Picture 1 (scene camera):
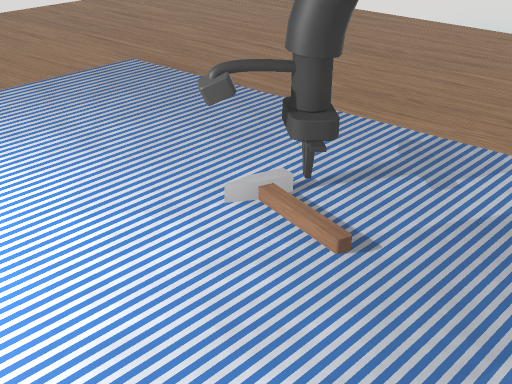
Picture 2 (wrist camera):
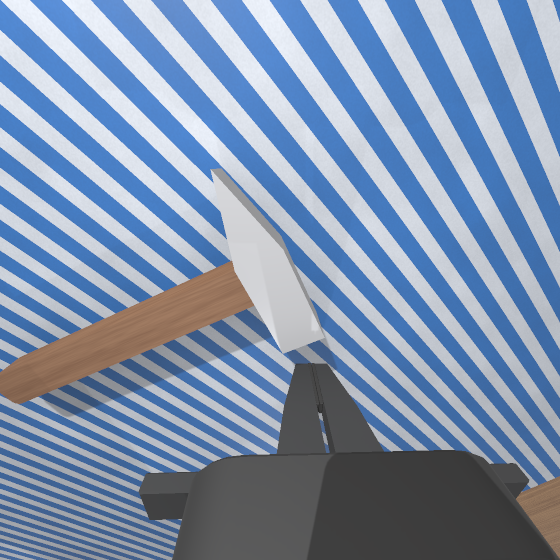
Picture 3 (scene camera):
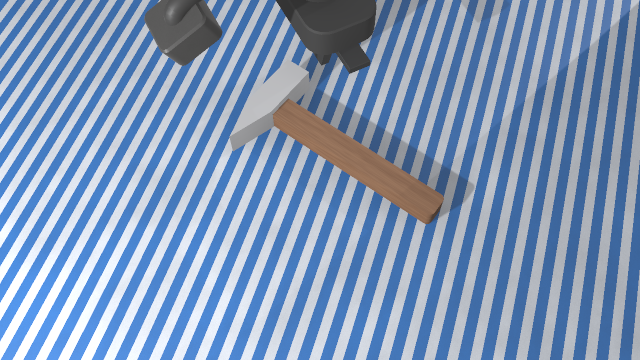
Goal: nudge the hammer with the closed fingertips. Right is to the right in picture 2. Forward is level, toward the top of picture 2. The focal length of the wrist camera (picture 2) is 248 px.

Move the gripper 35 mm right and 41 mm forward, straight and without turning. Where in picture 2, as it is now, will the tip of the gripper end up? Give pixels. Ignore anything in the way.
(383, 302)

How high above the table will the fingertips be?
12 mm

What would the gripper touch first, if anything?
Nothing

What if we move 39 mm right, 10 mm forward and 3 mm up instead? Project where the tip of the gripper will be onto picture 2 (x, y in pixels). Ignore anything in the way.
(382, 355)
